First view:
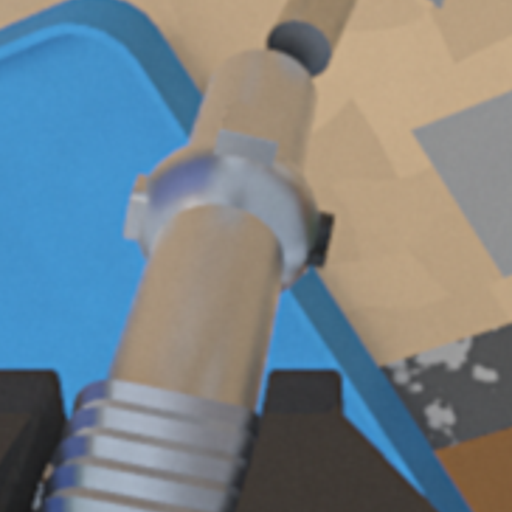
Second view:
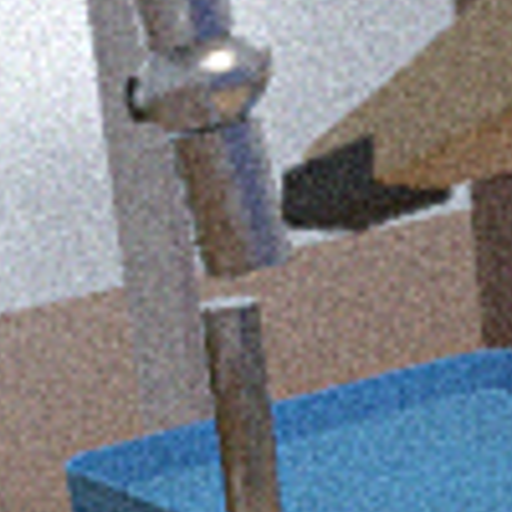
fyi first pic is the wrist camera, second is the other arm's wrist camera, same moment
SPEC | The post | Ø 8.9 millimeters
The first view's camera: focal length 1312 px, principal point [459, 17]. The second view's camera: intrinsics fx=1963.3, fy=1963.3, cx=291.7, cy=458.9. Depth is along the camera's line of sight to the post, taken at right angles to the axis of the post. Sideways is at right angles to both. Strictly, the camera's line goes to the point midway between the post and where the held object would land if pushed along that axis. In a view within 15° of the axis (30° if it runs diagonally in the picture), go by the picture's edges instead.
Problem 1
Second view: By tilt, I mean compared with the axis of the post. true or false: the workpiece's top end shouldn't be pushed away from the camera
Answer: false
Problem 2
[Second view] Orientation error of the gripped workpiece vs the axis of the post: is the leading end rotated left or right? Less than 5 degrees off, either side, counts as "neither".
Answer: Right
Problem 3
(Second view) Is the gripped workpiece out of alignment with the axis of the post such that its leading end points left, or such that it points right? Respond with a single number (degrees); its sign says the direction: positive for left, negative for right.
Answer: -8
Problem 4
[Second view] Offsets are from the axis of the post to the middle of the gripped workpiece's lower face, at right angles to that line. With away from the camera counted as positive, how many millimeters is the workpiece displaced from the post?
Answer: 5 mm
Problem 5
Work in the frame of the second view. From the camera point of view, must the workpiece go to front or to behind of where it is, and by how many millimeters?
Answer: To front, 5 mm
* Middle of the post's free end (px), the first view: [298, 50]
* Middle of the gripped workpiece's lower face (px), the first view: [263, 96]
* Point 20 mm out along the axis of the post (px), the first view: [257, 133]
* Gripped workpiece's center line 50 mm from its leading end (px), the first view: [193, 353]
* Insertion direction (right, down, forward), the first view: [0.13, -0.47, 0.87]
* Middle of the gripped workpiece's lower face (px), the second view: [248, 265]
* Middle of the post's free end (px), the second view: [229, 302]
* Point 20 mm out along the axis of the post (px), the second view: [213, 170]
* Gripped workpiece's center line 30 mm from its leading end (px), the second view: [199, 72]
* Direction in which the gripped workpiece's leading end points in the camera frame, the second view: [0.24, 0.92, 0.31]
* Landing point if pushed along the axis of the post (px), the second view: [252, 293]
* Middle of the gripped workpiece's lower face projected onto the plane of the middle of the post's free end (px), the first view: [271, 79]
